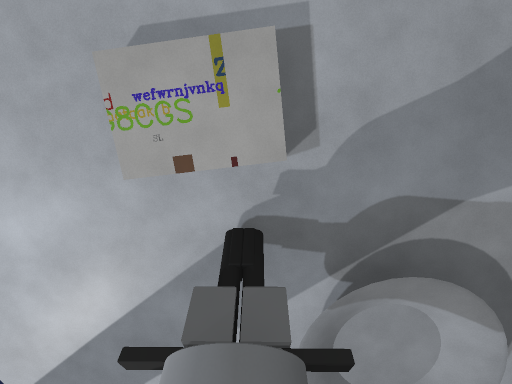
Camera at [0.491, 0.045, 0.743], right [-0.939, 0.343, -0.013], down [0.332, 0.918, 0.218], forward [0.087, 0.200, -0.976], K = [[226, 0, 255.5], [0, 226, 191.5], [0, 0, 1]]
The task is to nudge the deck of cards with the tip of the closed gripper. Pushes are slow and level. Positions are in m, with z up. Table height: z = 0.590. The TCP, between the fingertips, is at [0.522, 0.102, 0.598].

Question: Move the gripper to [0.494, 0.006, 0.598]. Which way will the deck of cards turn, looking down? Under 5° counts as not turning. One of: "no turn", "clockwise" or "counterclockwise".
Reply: counterclockwise

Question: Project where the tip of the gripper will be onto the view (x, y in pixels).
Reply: [230, 79]

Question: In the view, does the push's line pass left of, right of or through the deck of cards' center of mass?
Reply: Right of it

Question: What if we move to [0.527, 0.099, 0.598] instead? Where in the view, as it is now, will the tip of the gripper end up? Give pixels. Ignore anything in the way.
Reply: [235, 235]
